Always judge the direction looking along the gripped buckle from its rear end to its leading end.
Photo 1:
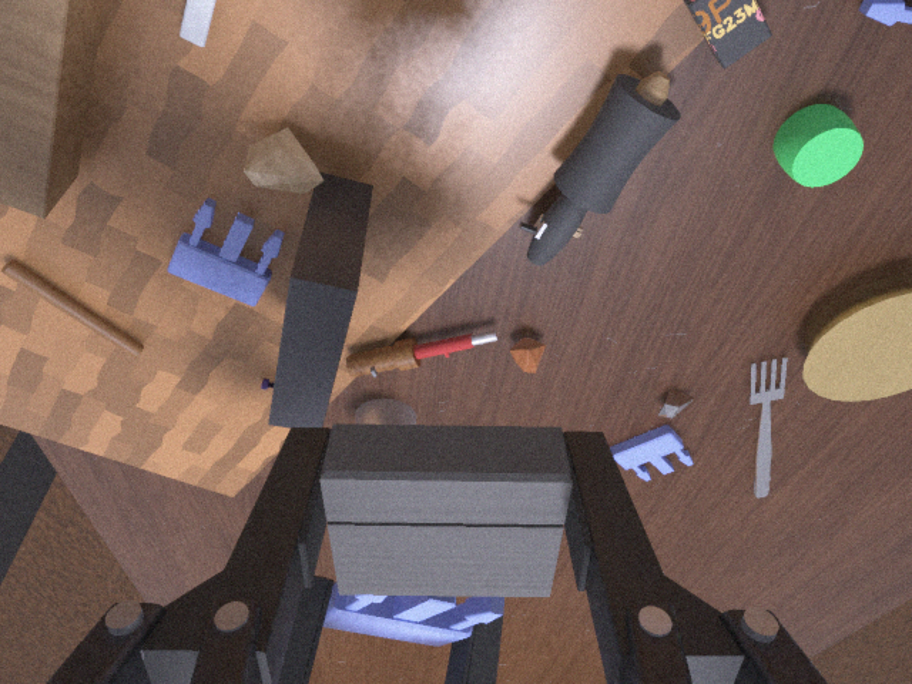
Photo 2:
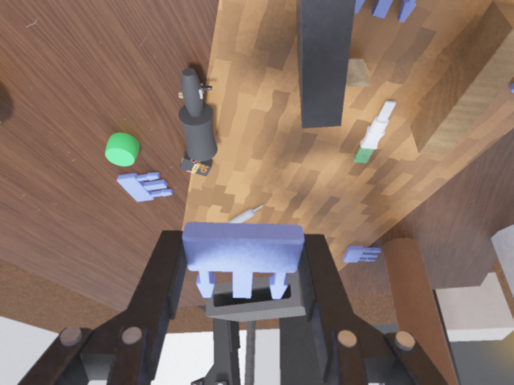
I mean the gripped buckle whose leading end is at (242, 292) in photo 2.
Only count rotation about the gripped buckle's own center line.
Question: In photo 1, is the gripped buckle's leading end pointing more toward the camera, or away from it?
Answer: toward
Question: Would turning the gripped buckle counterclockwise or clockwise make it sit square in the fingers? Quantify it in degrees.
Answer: 0 degrees
